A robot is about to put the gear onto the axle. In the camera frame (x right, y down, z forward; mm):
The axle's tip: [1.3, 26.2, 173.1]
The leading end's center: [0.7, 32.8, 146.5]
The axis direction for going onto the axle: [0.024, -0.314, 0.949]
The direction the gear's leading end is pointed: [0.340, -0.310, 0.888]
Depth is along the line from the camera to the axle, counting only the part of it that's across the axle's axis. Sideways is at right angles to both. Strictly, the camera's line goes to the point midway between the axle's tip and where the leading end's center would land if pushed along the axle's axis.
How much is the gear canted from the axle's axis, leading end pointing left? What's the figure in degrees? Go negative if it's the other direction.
-18.5
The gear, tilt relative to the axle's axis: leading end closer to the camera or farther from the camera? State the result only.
Closer
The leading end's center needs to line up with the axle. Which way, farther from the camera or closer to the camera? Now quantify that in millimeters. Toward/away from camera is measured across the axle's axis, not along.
2 mm farther
